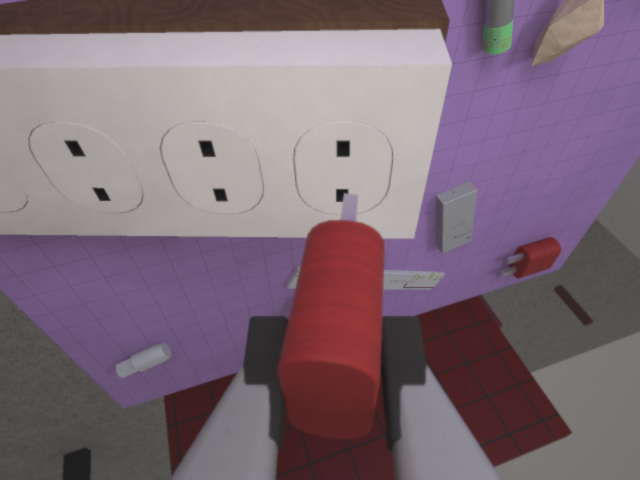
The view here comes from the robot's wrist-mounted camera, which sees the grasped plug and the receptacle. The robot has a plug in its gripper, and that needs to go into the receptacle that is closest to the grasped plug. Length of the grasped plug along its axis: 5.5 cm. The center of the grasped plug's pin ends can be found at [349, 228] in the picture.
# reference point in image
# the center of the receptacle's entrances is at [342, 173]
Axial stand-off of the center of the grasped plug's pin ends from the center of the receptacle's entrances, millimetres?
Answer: 30 mm

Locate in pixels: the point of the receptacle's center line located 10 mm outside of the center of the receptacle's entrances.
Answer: [342, 192]

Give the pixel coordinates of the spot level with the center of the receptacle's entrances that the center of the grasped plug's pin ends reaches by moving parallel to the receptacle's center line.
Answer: [349, 164]

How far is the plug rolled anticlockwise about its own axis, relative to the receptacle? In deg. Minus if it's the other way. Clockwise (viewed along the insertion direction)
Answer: 0

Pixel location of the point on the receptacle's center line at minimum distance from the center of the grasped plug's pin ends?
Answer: [342, 236]

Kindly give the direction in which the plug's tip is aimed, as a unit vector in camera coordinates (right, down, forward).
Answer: [0.14, -0.72, 0.68]

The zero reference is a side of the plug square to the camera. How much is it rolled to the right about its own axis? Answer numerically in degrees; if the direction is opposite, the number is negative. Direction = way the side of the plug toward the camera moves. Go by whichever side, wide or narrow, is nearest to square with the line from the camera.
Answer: -3

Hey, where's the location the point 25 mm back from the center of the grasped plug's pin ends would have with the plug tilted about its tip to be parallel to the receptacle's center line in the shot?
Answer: [350, 297]

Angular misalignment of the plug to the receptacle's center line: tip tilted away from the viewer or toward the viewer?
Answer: Away

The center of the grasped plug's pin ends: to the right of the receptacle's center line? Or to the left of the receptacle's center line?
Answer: Right

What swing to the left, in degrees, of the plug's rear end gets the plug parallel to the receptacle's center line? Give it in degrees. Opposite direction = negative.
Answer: -5

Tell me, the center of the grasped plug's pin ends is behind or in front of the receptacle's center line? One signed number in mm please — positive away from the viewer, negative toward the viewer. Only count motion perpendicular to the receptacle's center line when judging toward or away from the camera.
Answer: -4
